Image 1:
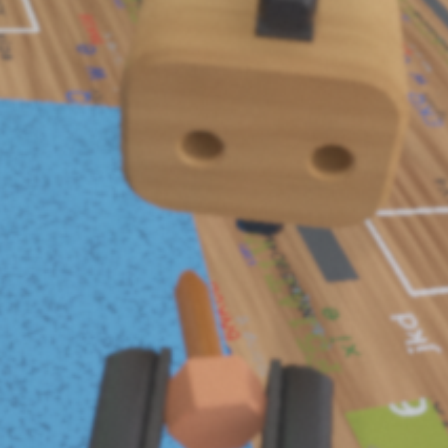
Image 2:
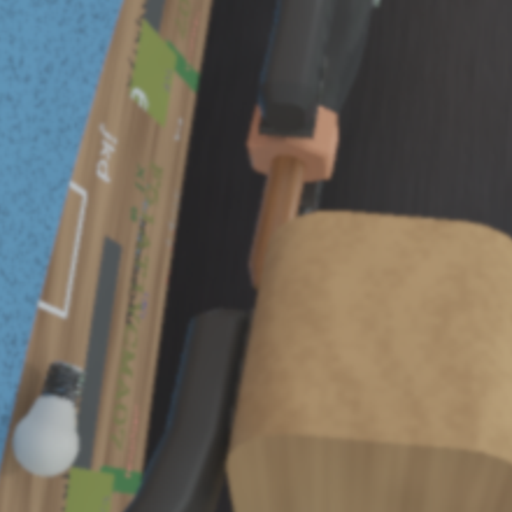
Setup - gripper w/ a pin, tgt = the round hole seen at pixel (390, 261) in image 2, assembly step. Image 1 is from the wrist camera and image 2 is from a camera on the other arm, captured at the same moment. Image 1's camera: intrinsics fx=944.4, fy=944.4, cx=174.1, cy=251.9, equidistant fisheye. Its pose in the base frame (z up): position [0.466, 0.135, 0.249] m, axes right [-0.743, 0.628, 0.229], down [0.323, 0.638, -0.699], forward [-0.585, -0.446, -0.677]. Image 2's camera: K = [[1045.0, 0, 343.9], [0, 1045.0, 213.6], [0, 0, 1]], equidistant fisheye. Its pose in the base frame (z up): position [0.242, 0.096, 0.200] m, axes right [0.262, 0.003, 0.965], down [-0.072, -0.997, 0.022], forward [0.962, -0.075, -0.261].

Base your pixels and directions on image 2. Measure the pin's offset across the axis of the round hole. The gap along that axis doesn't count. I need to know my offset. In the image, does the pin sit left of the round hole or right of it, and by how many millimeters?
Left of it, 16.1 mm
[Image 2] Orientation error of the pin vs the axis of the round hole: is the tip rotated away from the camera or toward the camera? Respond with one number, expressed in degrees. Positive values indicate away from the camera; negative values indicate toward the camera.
15
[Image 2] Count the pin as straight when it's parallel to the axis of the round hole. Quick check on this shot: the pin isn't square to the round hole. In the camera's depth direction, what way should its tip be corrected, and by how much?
Toward the camera, 15°
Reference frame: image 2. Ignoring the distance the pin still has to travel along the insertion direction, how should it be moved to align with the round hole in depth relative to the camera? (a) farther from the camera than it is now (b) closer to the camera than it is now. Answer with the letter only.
b
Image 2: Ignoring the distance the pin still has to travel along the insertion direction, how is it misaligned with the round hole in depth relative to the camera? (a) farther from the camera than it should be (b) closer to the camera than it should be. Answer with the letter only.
a
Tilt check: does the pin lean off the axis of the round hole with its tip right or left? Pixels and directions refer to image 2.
left
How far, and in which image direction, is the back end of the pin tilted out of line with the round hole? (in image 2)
2° to the right
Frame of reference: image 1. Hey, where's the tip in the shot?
(187, 275)
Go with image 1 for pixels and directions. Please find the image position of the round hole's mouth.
(331, 163)
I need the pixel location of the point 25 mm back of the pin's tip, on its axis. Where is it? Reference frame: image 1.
(215, 408)
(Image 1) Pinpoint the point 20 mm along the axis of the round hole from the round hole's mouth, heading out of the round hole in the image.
(330, 266)
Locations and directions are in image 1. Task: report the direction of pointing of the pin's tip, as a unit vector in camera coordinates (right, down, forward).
[-0.14, -0.70, 0.70]
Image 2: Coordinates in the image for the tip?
(262, 287)
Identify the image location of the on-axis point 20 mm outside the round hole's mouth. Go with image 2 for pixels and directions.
(400, 146)
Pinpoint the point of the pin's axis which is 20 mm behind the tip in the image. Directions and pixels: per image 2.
(288, 166)
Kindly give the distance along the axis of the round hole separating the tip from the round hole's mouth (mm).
8.9 mm
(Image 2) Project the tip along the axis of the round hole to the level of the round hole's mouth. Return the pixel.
(253, 338)
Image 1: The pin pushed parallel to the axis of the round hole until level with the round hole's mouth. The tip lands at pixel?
(194, 233)
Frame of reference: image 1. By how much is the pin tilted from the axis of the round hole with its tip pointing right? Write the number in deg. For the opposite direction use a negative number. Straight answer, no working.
-15
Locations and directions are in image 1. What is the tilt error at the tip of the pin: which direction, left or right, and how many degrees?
Left, 15°
